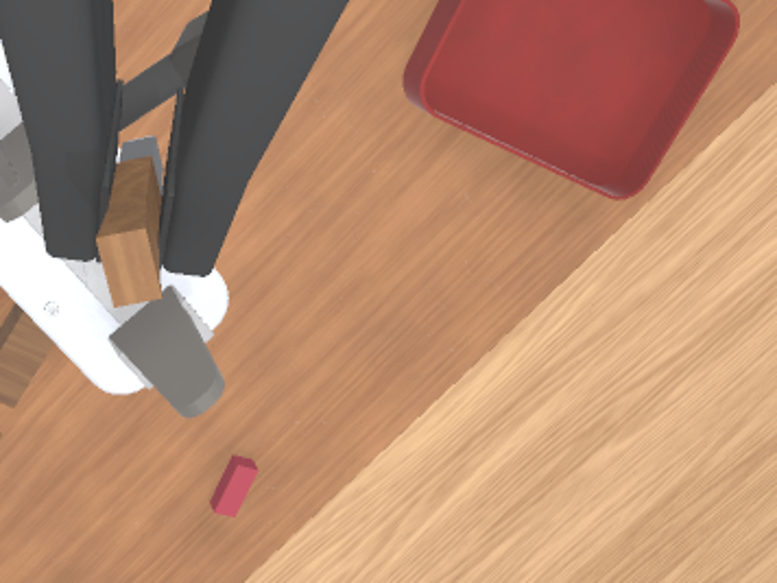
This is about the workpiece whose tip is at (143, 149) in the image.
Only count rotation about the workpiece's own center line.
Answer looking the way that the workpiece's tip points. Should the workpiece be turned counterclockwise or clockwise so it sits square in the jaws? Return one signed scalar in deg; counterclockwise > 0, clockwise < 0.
-20
